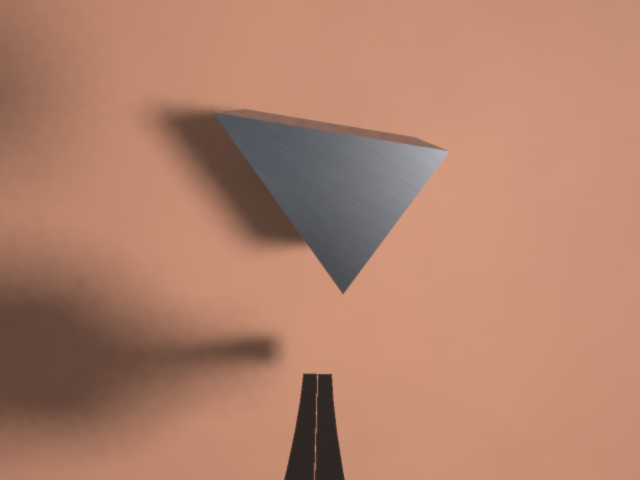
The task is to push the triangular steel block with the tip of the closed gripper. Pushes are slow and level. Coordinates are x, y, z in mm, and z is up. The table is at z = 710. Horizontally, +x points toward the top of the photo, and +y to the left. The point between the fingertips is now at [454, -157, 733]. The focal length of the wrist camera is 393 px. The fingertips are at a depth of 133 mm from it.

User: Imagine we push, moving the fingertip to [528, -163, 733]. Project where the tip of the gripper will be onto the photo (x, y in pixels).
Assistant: [339, 167]

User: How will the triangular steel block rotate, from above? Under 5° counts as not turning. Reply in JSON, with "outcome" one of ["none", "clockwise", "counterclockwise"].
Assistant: {"outcome": "counterclockwise"}

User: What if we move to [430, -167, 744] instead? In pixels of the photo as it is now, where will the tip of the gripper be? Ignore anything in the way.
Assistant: [346, 470]

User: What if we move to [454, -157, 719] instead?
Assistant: [317, 361]

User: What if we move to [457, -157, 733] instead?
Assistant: [316, 378]

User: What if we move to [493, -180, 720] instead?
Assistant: [385, 264]

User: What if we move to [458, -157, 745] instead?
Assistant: [316, 404]
